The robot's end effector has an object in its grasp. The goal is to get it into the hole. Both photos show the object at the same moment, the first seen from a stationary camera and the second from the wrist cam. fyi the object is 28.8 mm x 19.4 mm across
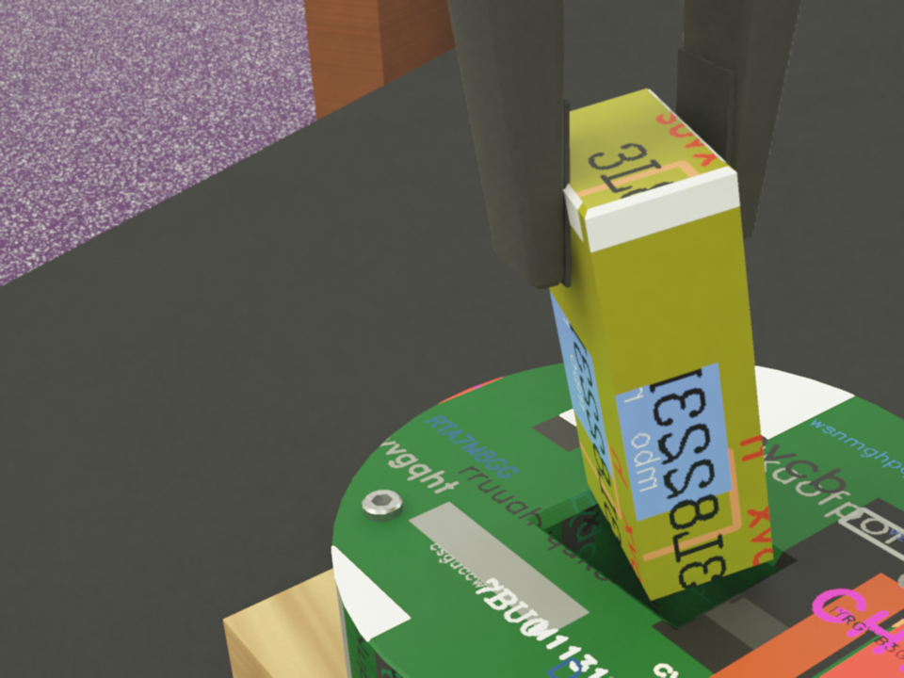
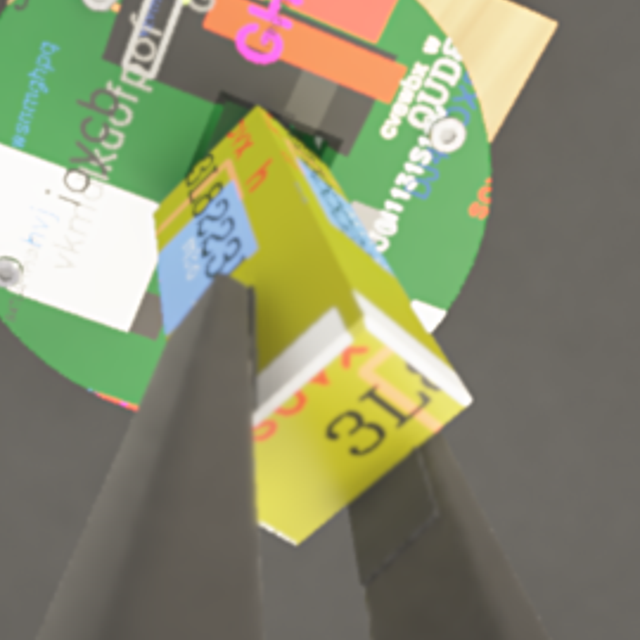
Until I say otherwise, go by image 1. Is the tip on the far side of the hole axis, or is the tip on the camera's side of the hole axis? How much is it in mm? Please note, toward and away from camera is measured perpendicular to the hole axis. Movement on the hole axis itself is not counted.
Far side, 0.5 mm

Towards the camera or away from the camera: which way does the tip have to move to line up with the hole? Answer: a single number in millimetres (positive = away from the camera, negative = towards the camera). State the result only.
-0.5

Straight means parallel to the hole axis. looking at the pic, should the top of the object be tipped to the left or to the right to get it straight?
right

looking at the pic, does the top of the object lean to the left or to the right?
left

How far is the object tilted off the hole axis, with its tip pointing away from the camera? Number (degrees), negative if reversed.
7.2

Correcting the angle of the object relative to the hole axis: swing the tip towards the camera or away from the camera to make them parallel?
Towards

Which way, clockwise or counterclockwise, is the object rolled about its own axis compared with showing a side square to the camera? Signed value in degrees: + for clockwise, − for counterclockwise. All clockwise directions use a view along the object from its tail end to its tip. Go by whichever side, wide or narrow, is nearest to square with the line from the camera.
-16.2

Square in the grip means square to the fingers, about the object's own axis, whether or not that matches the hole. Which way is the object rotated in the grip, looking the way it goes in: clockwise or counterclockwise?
clockwise

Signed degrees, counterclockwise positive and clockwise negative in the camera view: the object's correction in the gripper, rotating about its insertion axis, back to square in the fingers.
9.2°

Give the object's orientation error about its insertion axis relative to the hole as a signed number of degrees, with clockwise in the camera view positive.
22.0°

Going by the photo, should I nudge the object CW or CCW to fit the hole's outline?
Nudge it 22.0° CCW.
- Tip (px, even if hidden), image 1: (676, 522)
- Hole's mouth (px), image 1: (657, 538)
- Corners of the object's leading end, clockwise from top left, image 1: (594, 488), (695, 455), (766, 561), (654, 599)
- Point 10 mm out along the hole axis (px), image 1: (659, 486)
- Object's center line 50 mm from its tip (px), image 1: (635, 254)
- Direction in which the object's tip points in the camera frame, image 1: [0.20, 0.81, 0.55]
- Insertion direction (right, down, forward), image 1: [0.06, 0.88, 0.47]
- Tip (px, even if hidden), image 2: (239, 188)
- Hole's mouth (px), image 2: (247, 194)
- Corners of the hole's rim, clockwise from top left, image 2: (226, 103), (330, 145), (267, 276), (169, 240)
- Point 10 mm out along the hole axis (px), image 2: (247, 214)
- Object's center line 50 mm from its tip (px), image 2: (297, 352)
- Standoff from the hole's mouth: 2.9 mm
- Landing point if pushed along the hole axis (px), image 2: (239, 183)
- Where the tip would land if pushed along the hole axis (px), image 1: (675, 537)

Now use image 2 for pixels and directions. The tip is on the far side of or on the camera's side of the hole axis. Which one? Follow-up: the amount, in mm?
Camera's side, 2.3 mm

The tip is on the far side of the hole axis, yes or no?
No

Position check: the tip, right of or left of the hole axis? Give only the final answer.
Left

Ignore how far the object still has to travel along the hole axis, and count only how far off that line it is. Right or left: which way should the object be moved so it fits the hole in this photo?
right

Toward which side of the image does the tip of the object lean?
Left
